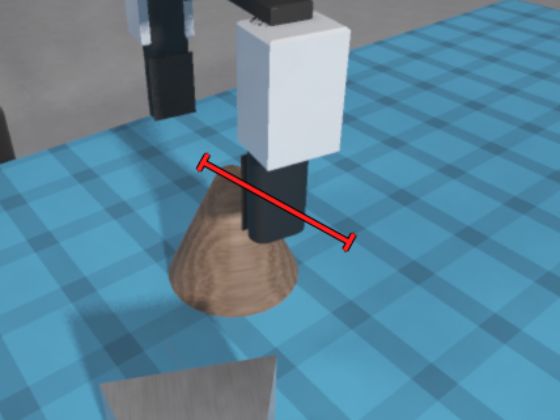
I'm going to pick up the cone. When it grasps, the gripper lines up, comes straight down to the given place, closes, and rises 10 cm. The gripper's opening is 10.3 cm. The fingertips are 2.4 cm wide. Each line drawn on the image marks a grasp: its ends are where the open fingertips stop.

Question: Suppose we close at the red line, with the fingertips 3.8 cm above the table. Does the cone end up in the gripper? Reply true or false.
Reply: false
